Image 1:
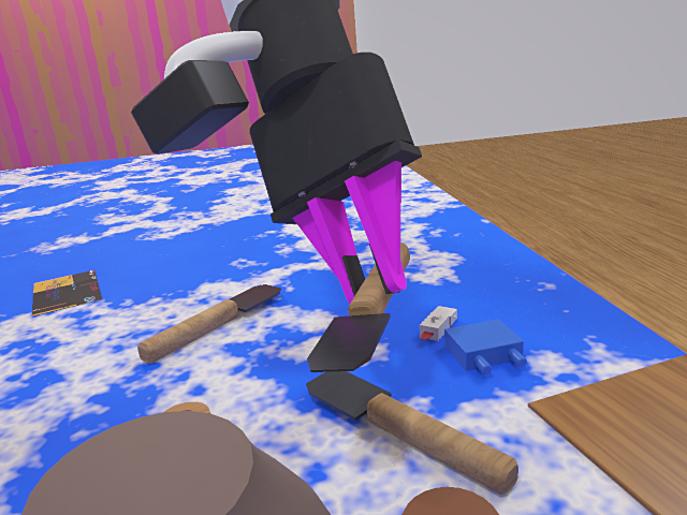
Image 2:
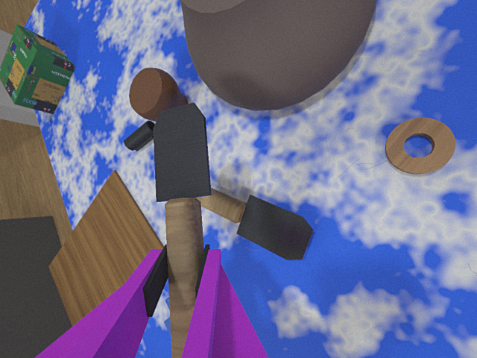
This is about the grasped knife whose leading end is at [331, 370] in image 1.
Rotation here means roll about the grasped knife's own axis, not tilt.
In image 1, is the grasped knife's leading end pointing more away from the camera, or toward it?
Toward

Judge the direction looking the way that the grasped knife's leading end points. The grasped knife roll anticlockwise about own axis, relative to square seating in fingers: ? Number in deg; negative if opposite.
19
